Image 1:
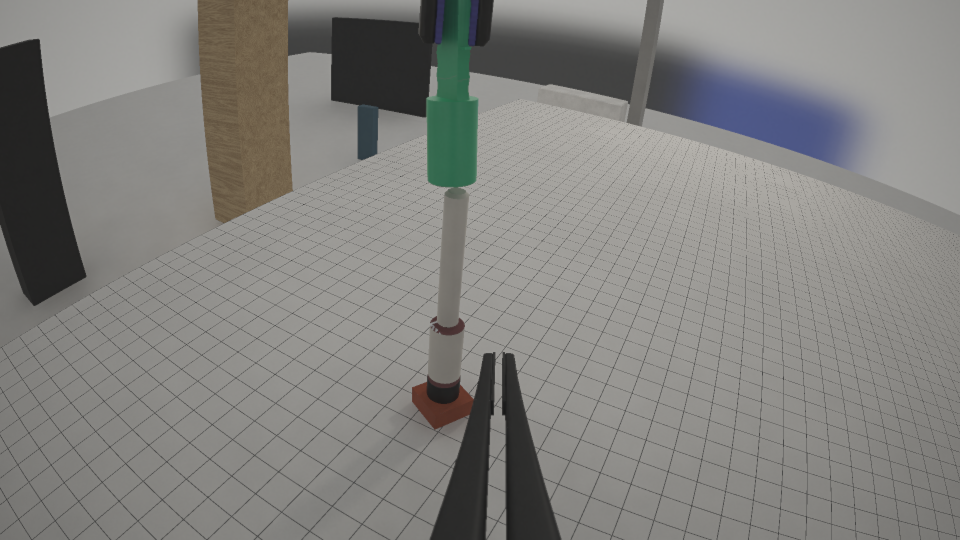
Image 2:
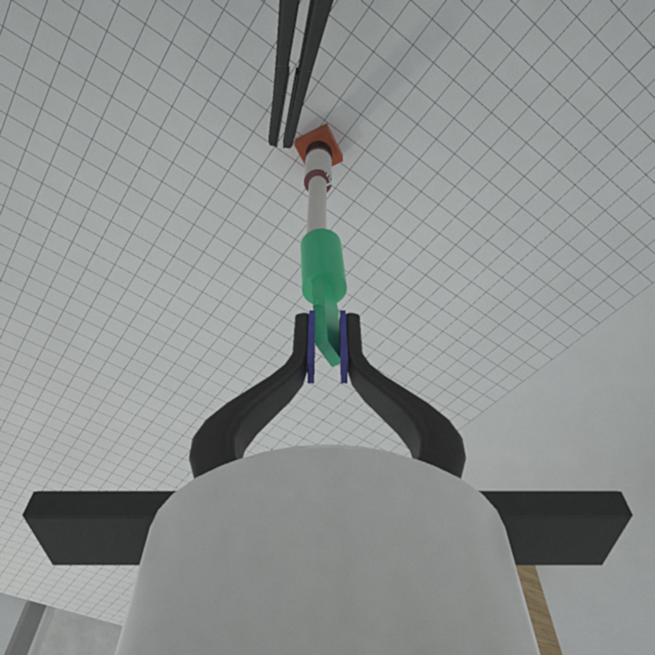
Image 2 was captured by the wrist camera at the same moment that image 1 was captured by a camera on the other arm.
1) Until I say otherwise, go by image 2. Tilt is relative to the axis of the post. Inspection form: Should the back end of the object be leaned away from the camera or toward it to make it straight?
The back end should be leaned 4° toward the camera.

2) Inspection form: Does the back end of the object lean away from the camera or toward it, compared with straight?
The back end leans 4° away from the camera.

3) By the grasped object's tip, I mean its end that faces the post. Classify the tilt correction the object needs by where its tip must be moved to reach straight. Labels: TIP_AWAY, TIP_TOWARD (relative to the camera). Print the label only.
TIP_AWAY

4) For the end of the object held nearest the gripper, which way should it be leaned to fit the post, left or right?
left

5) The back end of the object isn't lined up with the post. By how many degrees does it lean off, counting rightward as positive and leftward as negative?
+3°

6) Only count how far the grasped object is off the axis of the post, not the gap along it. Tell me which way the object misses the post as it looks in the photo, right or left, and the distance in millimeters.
Right, 2 millimeters

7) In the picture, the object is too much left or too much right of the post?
Too much right
